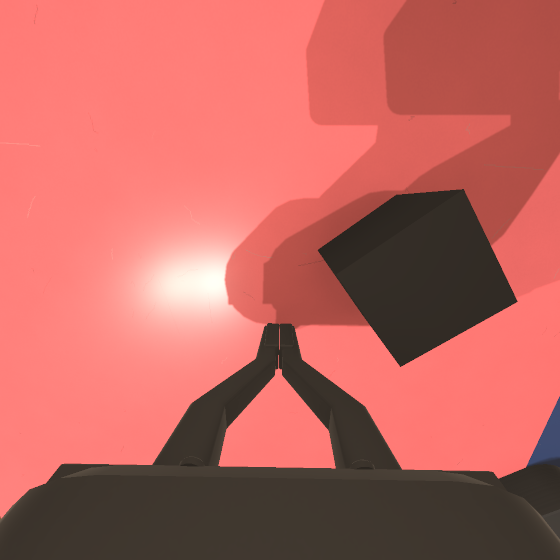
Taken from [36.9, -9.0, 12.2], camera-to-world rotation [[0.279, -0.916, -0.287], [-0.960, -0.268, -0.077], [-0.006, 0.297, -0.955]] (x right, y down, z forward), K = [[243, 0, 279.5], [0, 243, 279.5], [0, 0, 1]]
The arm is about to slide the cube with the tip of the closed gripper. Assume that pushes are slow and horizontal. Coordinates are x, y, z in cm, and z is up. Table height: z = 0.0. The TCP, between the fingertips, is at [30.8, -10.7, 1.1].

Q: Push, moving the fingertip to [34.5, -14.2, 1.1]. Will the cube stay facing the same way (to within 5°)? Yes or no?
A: No

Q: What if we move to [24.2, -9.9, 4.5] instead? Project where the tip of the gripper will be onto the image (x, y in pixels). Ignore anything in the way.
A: [223, 489]
